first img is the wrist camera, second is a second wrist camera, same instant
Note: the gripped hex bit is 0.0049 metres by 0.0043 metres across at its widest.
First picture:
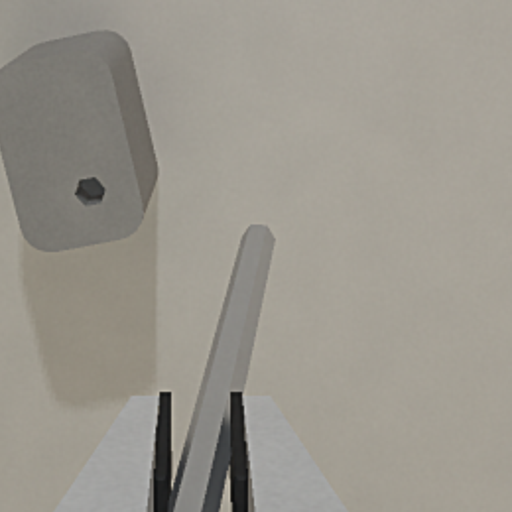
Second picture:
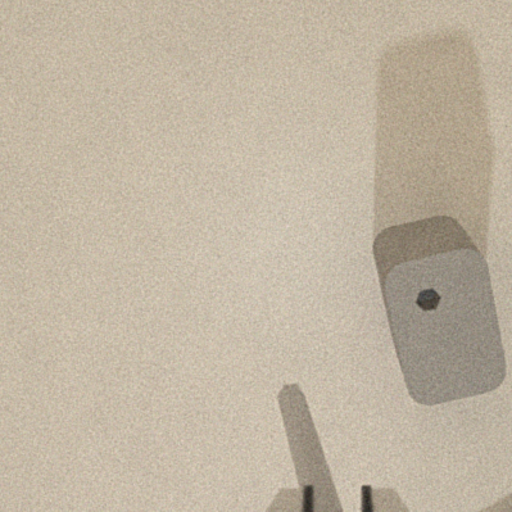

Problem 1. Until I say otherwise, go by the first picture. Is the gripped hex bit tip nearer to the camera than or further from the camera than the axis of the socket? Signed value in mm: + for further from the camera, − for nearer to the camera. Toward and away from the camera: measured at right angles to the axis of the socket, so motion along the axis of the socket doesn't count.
-12.6
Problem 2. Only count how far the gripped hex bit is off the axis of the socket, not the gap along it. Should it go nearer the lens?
No
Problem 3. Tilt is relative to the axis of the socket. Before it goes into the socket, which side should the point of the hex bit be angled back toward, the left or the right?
It should be angled back toward the left.
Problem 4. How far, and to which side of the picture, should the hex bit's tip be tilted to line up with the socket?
3° to the left
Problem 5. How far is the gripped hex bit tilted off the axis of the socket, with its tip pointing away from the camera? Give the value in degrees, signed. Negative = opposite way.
-8
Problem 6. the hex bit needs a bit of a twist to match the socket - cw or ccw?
ccw
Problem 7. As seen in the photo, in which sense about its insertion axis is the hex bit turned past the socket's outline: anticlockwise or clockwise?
clockwise
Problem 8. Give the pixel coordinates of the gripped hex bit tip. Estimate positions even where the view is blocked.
(258, 237)
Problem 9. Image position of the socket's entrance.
(90, 191)
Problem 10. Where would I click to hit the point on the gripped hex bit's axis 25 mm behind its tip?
(236, 328)
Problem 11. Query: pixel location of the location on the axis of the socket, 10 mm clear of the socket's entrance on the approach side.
(80, 209)
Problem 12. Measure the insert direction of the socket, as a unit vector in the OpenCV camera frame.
[0.06, -0.16, 0.99]
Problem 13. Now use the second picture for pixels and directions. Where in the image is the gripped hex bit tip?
(290, 394)
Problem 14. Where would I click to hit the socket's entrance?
(428, 299)
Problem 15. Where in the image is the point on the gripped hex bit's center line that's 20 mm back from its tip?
(304, 441)
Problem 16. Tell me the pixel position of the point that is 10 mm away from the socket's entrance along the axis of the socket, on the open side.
(436, 317)
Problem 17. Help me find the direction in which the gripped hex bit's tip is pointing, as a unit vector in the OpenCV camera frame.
[-0.16, -0.15, 0.98]
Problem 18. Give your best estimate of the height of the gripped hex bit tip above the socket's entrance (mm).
33.5
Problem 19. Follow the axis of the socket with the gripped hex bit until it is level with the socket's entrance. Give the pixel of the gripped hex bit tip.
(289, 320)
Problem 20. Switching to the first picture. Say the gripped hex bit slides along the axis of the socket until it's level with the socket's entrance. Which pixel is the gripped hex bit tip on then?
(260, 173)
